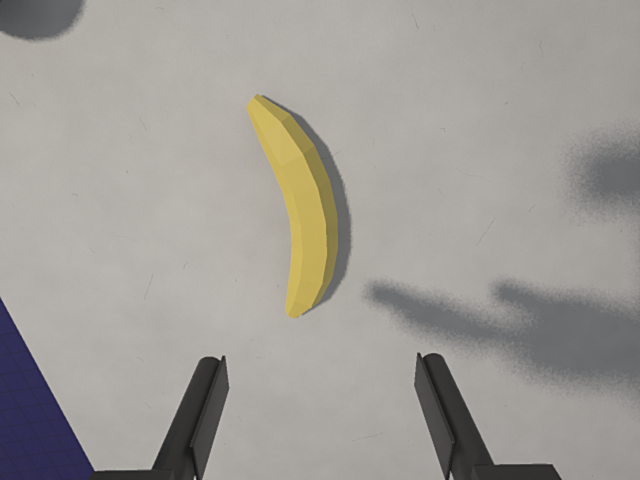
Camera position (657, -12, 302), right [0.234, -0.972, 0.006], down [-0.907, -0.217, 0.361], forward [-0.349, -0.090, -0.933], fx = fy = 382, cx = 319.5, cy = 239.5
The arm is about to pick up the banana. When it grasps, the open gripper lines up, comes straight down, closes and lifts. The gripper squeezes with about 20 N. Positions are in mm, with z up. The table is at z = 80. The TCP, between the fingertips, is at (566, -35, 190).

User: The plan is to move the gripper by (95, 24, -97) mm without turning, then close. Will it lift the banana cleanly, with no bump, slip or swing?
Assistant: No

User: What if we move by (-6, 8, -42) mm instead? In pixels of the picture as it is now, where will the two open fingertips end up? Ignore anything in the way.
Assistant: (227, 317) and (372, 315)

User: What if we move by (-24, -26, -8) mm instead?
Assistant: (286, 416) and (452, 413)

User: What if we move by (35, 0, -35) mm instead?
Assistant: (258, 247) and (422, 245)

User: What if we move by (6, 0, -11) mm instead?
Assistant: (236, 341) and (413, 338)

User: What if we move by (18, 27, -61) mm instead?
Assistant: (206, 247) and (345, 245)

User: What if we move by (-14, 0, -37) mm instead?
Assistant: (240, 342) and (386, 340)

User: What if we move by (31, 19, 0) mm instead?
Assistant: (183, 287) and (390, 284)
